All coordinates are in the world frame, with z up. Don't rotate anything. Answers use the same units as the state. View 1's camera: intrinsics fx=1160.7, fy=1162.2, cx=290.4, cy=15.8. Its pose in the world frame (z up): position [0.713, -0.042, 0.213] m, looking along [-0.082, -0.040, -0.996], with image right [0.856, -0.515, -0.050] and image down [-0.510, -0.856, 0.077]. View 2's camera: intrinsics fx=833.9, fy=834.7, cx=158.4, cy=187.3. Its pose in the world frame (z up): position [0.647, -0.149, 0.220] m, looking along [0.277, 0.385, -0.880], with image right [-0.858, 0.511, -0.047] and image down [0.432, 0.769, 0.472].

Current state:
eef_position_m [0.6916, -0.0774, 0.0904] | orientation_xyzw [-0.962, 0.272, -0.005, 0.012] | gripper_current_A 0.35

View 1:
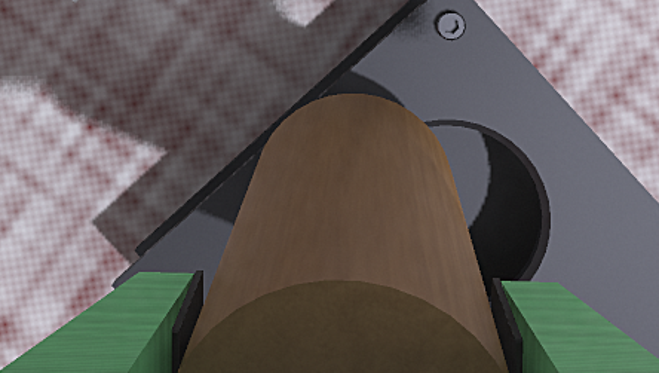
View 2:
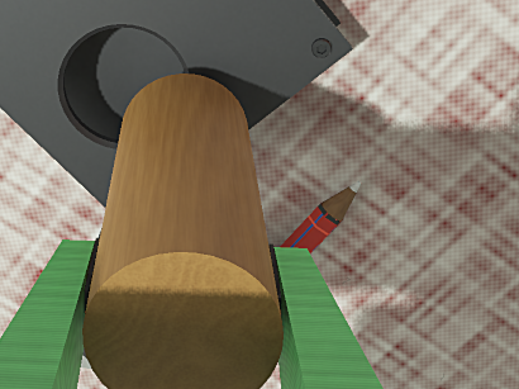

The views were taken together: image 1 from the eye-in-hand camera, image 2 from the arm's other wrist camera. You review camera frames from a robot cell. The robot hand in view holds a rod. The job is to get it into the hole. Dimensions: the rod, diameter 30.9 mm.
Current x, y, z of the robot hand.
[0.6916, -0.0774, 0.0904]
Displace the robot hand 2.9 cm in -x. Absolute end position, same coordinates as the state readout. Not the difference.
[0.6626, -0.0774, 0.0904]
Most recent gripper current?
0.35 A
